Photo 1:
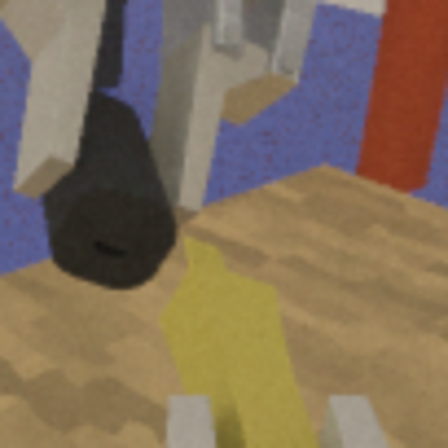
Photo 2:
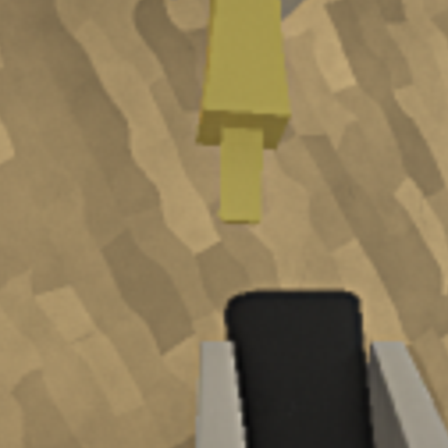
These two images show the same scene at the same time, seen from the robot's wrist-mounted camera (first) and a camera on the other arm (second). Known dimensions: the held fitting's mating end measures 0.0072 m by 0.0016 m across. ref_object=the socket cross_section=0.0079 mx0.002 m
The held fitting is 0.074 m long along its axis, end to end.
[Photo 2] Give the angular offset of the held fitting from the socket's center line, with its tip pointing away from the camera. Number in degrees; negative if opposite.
-1
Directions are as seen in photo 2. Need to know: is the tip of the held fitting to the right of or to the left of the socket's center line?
left
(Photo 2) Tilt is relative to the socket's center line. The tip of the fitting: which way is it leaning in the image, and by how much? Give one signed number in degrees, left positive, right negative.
3°
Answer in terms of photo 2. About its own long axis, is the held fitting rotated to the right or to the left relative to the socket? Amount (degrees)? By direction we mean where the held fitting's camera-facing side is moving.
Can't tell exactly from this view: somewhere between 3° left and 27° right. A closer look or another angle would help.
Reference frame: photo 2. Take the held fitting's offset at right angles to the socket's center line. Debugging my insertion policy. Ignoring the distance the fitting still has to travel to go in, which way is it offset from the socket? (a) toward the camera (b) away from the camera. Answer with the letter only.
a
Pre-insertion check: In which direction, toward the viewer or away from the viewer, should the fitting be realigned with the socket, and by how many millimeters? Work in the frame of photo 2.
Away from the viewer, 15 mm
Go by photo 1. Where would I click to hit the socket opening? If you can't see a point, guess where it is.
[109, 251]
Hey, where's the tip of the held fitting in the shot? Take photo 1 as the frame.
[199, 245]
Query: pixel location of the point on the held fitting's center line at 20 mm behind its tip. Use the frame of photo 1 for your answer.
[218, 312]
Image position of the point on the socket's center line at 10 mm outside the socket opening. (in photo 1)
[117, 281]
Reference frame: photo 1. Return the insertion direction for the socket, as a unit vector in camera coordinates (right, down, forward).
[-0.12, -0.59, 0.80]
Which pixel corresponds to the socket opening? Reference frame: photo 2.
[287, 308]
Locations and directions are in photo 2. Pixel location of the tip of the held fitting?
[239, 222]
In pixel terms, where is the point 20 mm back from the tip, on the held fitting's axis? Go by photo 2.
[241, 118]
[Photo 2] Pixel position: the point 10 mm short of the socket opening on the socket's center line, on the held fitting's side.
[284, 255]
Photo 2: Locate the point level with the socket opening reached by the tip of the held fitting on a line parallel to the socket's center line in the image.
[242, 287]
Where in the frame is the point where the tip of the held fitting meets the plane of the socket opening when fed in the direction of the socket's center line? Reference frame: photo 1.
[187, 212]
